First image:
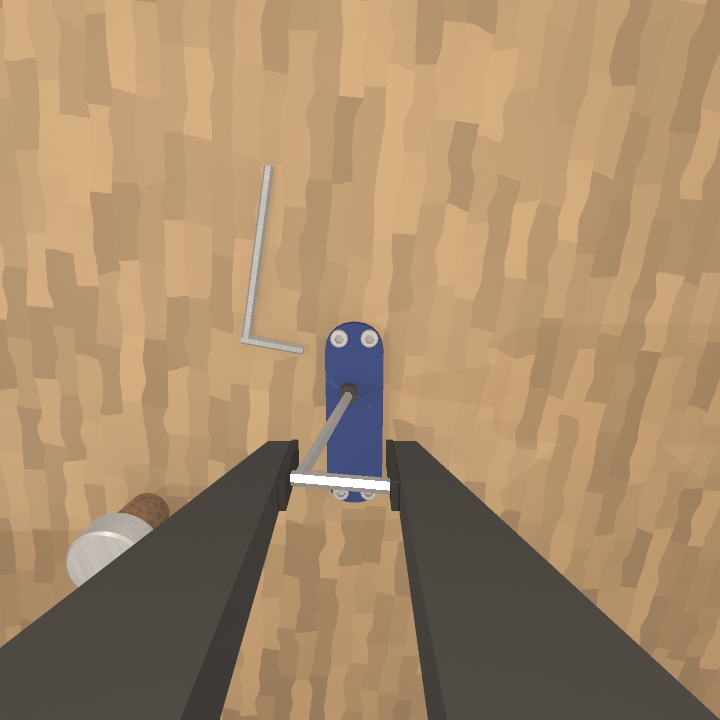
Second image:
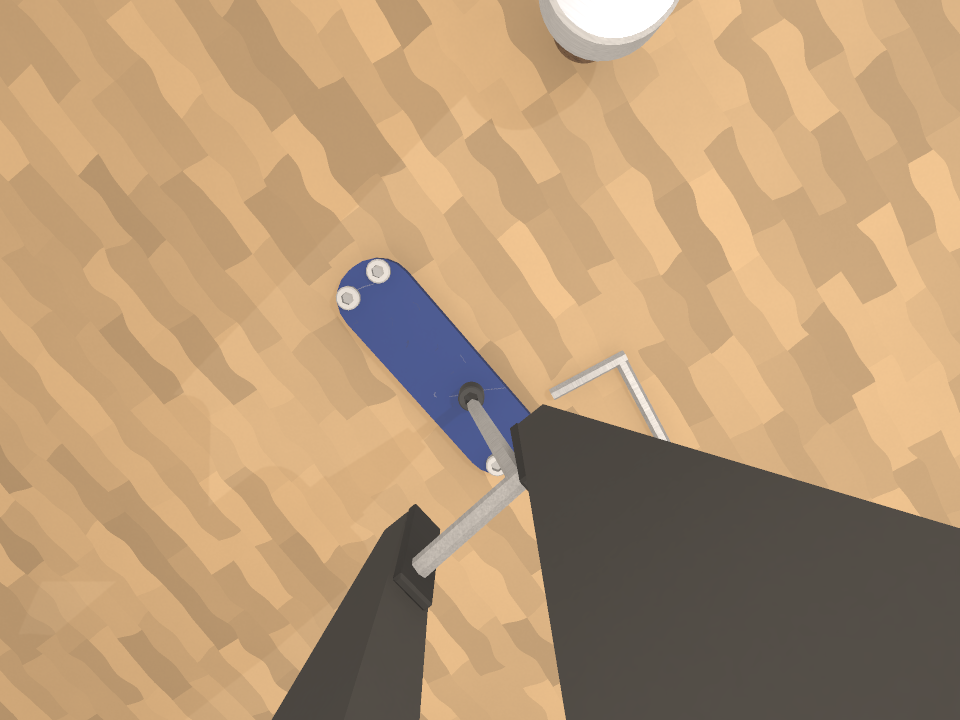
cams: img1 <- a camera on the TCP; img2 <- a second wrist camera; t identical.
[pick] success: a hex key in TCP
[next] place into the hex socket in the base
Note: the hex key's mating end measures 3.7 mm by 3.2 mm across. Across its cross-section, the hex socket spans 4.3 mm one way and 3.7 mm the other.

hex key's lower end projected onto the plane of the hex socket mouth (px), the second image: (473, 402)
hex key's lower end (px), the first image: (348, 396)
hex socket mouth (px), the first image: (348, 395)
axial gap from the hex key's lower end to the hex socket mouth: 3.1 mm
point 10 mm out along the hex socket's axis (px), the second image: (470, 410)
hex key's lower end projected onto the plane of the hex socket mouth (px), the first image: (348, 393)

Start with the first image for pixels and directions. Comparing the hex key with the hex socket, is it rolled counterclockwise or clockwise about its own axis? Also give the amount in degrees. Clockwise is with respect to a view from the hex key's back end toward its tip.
0 degrees
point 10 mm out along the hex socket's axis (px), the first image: (347, 405)
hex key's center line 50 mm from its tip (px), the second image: (505, 457)
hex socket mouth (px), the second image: (471, 399)

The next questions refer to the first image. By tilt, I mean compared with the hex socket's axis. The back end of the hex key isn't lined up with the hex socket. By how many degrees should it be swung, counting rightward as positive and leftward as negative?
+10°
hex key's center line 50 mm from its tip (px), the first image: (312, 455)
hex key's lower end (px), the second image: (473, 405)
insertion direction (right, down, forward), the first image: [-0.01, -0.26, 0.97]

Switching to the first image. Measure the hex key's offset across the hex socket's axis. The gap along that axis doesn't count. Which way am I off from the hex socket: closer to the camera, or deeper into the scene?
Closer to the camera.

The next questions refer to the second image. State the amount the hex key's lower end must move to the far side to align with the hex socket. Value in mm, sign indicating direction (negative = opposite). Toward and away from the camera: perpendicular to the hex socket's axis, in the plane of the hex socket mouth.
-0.8

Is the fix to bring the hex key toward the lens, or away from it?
Toward the lens, 0.8 mm.
